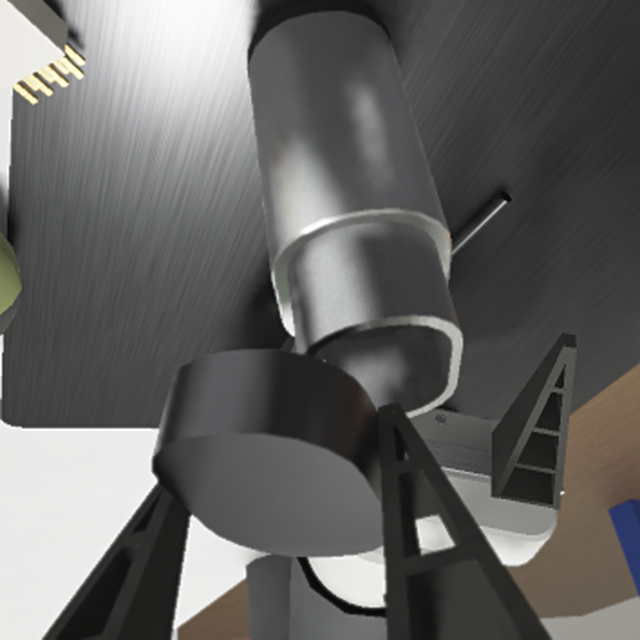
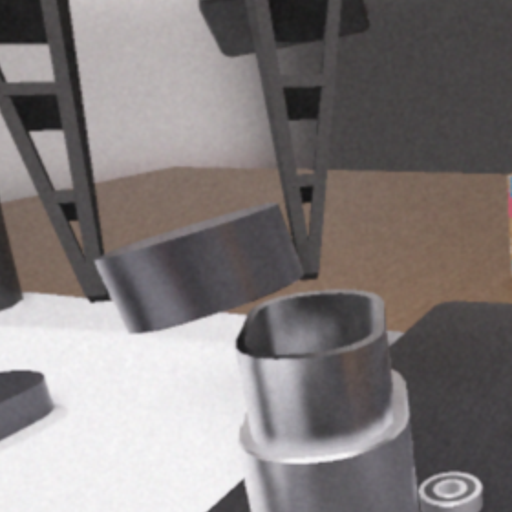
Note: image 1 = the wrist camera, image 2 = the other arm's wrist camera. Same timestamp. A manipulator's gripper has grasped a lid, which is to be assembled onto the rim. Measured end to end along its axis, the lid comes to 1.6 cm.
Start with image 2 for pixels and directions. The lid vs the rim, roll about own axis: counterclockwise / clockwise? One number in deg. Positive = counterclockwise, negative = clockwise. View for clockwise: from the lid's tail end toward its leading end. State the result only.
+13

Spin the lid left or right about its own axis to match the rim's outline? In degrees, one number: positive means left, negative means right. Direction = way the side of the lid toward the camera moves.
+13

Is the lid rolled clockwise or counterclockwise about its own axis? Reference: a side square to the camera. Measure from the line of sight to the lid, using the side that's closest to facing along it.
clockwise

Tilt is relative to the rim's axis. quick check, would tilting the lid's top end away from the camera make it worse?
yes

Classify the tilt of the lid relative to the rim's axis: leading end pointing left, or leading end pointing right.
right

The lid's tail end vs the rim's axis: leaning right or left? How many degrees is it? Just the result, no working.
left, 11 deg
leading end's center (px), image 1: [287, 424]
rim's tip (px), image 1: [382, 377]
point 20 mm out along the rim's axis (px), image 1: [401, 472]
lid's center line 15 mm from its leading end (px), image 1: [278, 498]
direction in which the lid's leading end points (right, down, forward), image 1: [0.09, -0.72, 0.68]
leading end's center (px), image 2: [218, 296]
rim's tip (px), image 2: [313, 320]
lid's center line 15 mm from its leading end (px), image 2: [191, 233]
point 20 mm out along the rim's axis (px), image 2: [300, 236]
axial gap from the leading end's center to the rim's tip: 7.3 mm
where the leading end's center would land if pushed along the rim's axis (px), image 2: [224, 326]
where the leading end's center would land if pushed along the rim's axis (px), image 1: [283, 391]

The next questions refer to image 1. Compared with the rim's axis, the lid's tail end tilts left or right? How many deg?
left, 13 deg

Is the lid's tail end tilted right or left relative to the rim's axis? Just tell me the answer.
left
